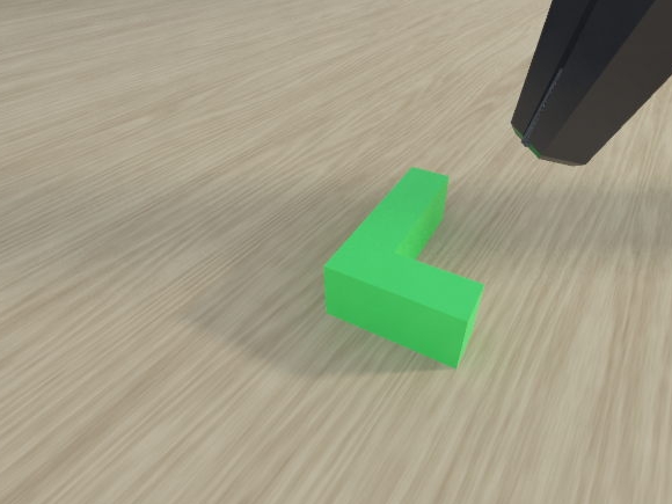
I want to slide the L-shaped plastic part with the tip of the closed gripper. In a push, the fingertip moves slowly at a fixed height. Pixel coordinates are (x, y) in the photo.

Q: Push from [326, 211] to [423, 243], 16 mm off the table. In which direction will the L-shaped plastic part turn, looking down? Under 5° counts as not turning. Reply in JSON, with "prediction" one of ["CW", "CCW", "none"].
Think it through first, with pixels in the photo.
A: In the photo, it goes mostly right.
The center of mass is at [401, 256]. Projected to the push's height, it's at [402, 248].
The push's line passes above the center of mass.
Pushing right, above the center of mass, turns it clockwise.
Answer: {"prediction": "CW"}
